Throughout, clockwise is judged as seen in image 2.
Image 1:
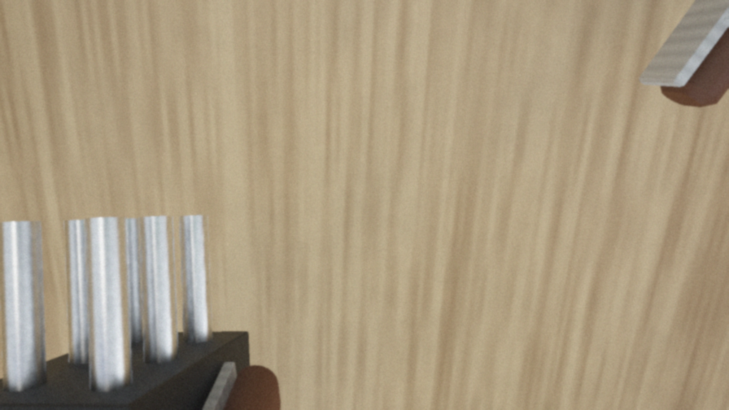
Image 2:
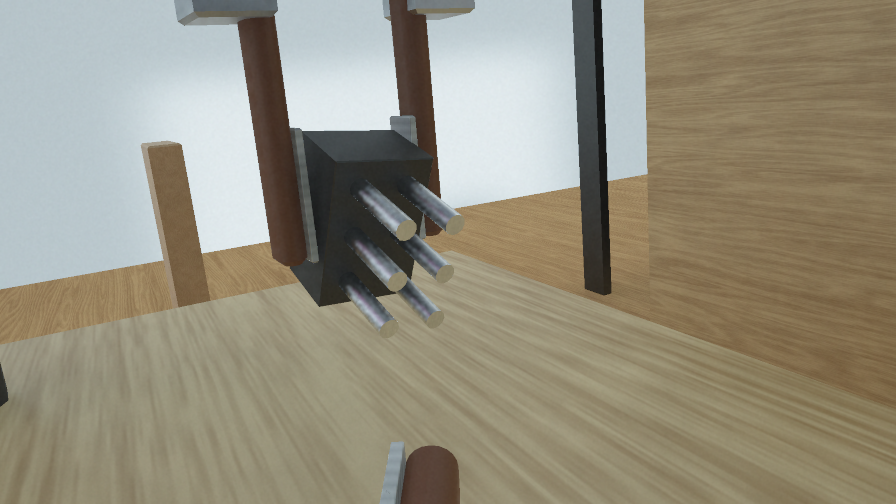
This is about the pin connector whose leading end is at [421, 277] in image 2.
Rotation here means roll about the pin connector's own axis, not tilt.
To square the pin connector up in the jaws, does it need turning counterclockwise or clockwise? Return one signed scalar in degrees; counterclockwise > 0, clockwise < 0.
6
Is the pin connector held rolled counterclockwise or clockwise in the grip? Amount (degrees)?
6° clockwise
